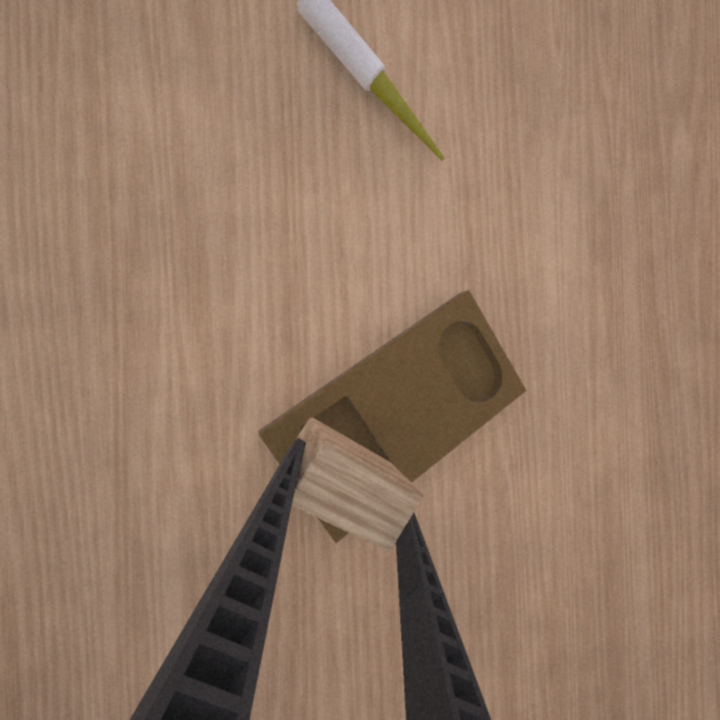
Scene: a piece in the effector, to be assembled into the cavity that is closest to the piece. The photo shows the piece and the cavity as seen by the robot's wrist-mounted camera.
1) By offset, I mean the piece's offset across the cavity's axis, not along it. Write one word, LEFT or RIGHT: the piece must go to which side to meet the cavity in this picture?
RIGHT
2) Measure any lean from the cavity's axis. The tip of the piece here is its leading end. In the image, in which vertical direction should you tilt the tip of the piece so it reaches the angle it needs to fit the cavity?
Down
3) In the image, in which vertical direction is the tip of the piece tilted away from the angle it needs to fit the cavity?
Up
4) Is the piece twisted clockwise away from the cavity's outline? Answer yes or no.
No
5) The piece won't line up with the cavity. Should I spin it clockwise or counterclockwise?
Spin it 24° clockwise.
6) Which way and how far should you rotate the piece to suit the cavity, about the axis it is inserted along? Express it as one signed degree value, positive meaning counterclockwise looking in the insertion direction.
-24°
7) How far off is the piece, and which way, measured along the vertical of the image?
3.0 mm toward the bottom
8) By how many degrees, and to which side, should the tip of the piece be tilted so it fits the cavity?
2° to the right
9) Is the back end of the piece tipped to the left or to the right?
right
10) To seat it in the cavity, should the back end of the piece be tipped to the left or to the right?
left
